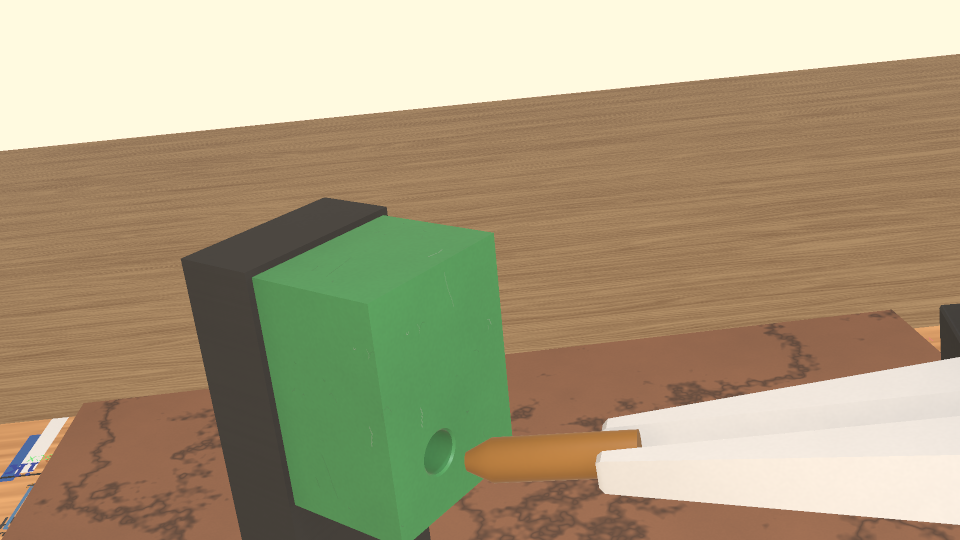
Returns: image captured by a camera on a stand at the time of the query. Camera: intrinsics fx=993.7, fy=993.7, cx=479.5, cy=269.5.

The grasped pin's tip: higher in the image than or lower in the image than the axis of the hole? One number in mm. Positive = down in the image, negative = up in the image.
0

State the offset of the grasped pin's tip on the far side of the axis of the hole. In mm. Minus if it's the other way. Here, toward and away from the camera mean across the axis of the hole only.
0

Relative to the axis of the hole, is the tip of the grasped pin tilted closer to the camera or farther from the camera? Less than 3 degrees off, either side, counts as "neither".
Closer

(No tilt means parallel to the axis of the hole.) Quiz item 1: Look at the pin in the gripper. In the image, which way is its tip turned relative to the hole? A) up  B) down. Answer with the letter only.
B

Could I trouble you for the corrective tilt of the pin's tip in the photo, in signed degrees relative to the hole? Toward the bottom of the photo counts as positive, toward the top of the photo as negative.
-20°

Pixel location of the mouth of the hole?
[440, 452]

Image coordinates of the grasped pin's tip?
[467, 461]

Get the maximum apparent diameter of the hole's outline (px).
47 px

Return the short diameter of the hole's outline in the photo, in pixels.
26 px

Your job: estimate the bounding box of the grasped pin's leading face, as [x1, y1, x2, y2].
[464, 451, 469, 471]

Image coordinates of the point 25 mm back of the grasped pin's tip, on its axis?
[590, 455]

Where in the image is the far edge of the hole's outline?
[452, 456]

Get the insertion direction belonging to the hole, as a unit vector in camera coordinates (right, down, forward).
[-0.81, -0.15, 0.57]

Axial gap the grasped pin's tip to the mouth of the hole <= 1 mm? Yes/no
No

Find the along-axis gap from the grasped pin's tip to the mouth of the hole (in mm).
7 mm

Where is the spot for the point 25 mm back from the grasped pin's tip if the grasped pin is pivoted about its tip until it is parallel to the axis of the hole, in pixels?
[574, 496]

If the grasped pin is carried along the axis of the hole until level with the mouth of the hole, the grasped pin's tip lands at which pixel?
[439, 452]

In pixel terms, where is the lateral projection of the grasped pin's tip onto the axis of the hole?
[467, 461]
